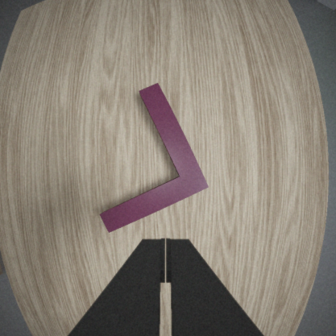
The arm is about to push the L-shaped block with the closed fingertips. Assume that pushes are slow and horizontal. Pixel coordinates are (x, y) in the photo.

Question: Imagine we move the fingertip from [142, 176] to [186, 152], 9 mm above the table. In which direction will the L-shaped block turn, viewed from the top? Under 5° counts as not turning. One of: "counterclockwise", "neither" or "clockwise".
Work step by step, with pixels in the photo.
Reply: In the photo, it goes mostly right.
The center of mass is at [160, 166].
The push's line passes through the center of mass.
Pushing right, through the center of mass, slides it with almost no turn.
Answer: neither
